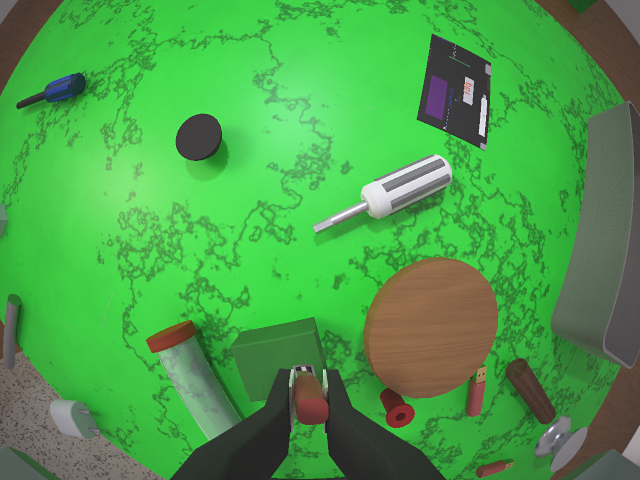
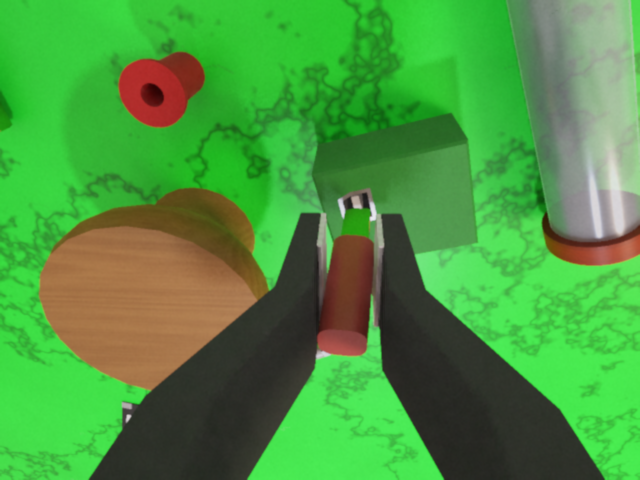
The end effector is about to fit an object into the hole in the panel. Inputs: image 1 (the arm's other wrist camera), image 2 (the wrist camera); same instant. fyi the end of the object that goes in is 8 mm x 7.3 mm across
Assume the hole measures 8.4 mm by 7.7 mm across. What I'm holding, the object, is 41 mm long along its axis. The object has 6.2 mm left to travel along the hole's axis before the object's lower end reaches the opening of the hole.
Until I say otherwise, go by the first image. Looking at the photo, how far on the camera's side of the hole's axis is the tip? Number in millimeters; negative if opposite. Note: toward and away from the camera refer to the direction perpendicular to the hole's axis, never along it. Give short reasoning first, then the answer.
The first image: tip at (304, 378), hole at (304, 373)
The second image: tip at (357, 218), hole at (357, 207)
Let g be the gap along the axis, d the offset away from the first image's camera, and s the offset to the right in the first image
s ≈ -0.1 mm
In the first image it looks 2.7 mm out along the axis: 0.47 g + 0.88 d = 2.7
In the second image it looks 3.1 mm out along the axis: 0.48 g - 0.88 d - 0.05 s = 3.1
Solving: g = 6.1 mm, d = -0.2 mm
=> +0.2

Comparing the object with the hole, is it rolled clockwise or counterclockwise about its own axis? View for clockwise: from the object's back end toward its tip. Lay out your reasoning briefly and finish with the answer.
Across its tip, its midline runs from (296, 378) to (312, 378)
Matched to the hole, that would run from (297, 380) to (311, 376)
So it's rolled about 14° clockwise
=> clockwise

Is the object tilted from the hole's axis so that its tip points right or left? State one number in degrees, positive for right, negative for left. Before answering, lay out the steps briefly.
Tip at (304, 378)
30 mm back along its center line: (309, 400)
If it were straight, that would be at (303, 414)
The difference has a component of 6.0 px right
At about 2.64 px/mm, that's 6.0 / 2.64 = 2.3 mm
Its back end leans asin(2.3 / 30) = 4° that way, so its tip points left
=> -4

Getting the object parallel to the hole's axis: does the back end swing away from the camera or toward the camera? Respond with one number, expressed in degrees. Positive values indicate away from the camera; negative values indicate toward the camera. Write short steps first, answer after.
Tip at (304, 378)
30 mm back along its center line: (309, 400)
If it were straight, that would be at (303, 414)
The difference has a component of 12.7 px toward the camera
At about 2.02 px/mm, that's 12.7 / 2.02 = 6.3 mm
Its back end leans asin(6.3 / 30) = 12° that way, so its tip points away from the camera
=> +12
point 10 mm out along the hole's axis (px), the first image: (304, 382)
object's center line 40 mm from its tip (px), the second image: (342, 339)
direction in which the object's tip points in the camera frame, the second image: [0.12, -0.70, 0.70]
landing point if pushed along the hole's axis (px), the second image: (357, 207)
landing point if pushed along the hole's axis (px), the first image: (304, 372)
